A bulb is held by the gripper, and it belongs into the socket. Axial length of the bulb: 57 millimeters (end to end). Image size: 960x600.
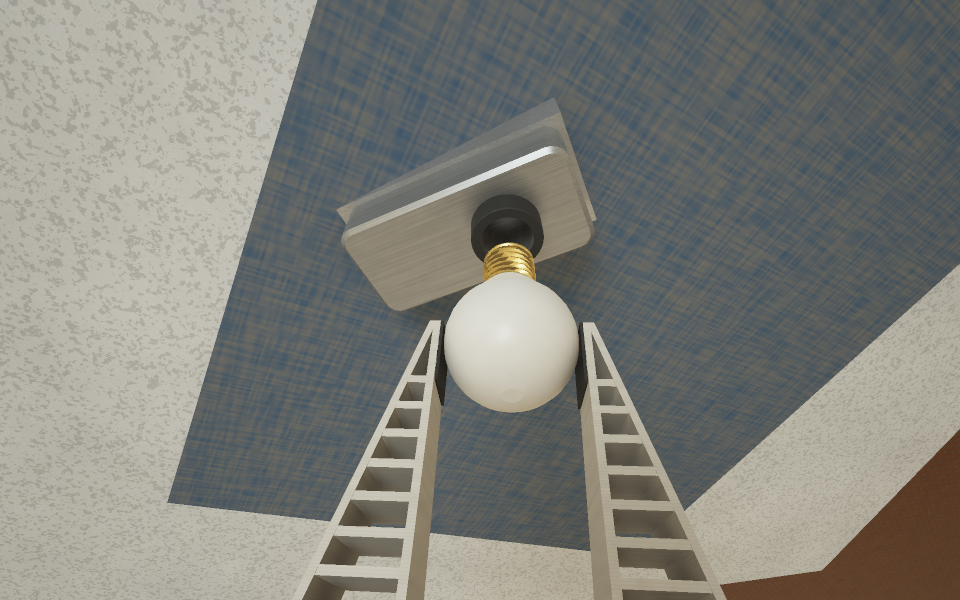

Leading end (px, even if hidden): [509, 262]
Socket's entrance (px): [507, 240]
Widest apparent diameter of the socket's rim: 52 px
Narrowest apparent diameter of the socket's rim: 44 px
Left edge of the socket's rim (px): [481, 243]
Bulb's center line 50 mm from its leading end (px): [511, 375]
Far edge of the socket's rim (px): [509, 261]
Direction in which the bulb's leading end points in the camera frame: [0.03, -0.64, 0.77]
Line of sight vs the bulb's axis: 35°
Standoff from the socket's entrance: 7.8 mm
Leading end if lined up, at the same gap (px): [508, 253]
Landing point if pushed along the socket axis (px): [507, 249]
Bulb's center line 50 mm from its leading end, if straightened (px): [520, 375]

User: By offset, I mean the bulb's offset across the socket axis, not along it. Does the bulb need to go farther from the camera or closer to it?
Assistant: Closer to the camera, by 3.6 mm.

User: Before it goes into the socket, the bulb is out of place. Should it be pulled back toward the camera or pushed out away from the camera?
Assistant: Pulled back

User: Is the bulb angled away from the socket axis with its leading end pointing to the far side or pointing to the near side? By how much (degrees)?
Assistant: 0°

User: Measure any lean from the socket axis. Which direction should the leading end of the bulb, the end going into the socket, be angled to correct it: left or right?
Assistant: left
